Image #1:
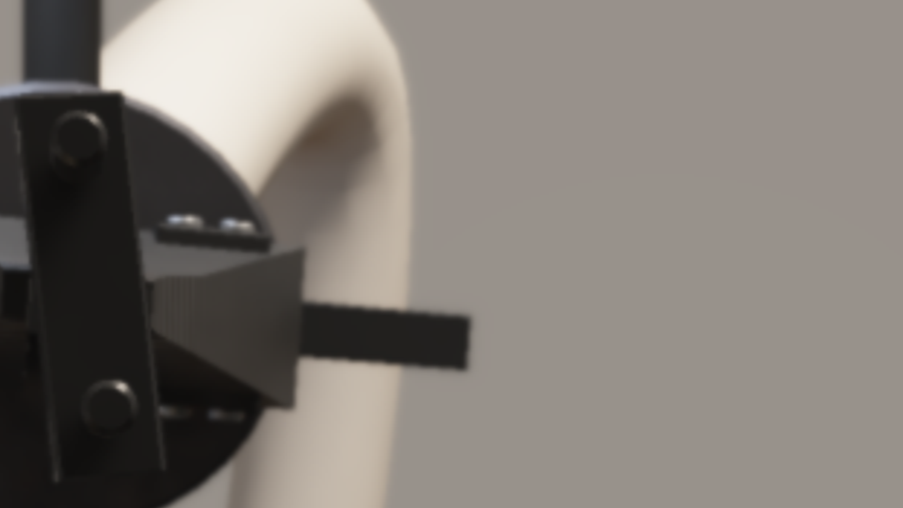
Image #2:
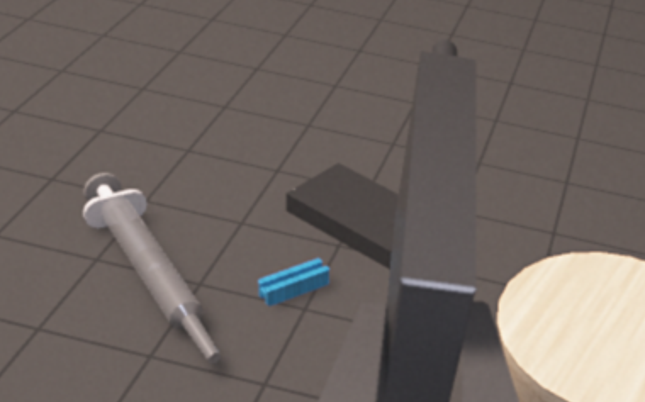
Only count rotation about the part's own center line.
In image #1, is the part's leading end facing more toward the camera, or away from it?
toward
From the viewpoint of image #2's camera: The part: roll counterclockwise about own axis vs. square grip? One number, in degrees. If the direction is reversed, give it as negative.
-10
